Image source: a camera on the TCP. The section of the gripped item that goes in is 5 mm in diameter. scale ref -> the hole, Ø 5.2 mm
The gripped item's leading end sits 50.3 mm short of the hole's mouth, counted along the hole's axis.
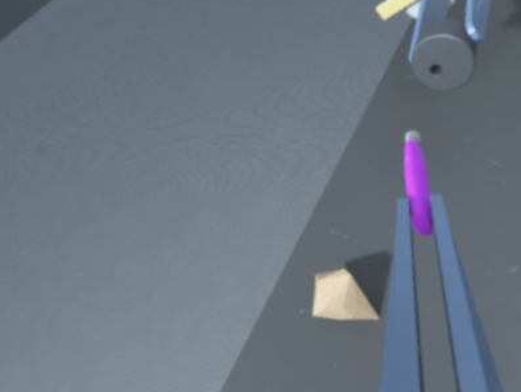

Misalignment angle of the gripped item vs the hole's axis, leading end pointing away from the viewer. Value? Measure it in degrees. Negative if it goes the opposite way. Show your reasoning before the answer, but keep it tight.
Leading end at [412, 137]
50 mm back along its center line: [420, 205]
If it were straight, that would be at [386, 244]
The difference has a component of 39.4 px toward the viewer
At about 2.67 px/mm, that's 39.4 / 2.67 = 14.8 mm
Its rear end leans asin(14.8 / 50) = 17° that way, so its leading end points away from the viewer
Final answer: 17
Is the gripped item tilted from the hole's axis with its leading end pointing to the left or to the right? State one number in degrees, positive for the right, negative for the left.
-7
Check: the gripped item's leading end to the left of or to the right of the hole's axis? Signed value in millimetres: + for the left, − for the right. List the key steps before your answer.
Leading end at [412, 137], hole at [435, 70]
Gap along the axis ≈ 50.3 mm
Pushed straight in, it lands at [429, 67]
Its miss has a component of 6.5 px to the left
Scale that way ≈ 2.38 px/mm
Offset = 6.5 / 2.38 = 2.7 mm
Final answer: 2.7
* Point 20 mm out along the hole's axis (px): [430, 94]
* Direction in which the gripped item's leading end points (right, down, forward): [0.04, -0.30, 0.95]
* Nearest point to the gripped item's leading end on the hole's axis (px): [420, 140]
